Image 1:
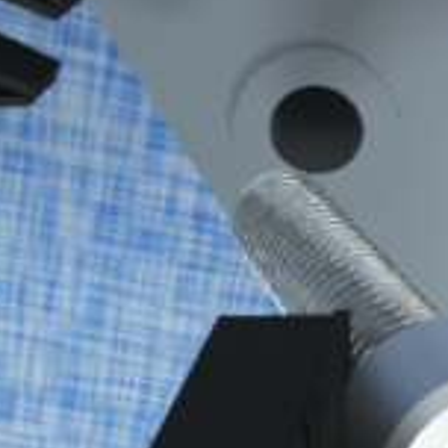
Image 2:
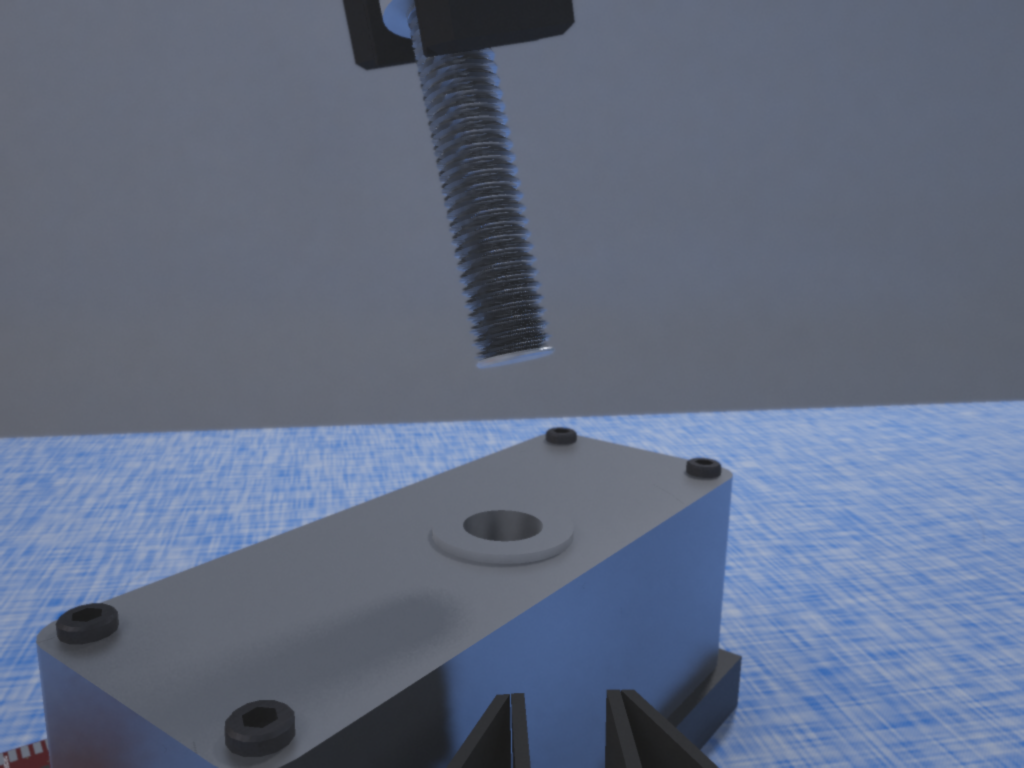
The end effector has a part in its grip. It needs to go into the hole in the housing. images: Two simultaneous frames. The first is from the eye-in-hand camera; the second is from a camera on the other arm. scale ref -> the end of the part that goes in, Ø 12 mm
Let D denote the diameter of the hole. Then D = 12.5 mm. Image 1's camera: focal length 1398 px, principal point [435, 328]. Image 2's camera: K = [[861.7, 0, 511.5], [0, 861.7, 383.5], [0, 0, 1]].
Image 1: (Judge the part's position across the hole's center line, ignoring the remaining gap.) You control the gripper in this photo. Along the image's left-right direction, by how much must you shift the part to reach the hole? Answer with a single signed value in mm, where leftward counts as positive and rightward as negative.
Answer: -3 mm
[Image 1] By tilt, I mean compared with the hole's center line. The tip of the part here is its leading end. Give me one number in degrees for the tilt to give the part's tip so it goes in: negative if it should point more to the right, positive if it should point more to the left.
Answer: -18°
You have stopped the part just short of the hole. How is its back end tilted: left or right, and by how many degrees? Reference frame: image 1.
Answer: Right, 18°
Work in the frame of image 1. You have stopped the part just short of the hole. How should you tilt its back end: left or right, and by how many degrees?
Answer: Left, 18°
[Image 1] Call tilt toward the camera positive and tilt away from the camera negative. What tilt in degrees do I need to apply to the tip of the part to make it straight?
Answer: +8°
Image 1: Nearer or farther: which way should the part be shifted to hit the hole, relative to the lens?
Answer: Nearer
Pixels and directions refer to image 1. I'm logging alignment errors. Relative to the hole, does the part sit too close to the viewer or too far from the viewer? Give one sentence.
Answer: It sits too far from the viewer.
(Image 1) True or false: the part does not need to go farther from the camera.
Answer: True
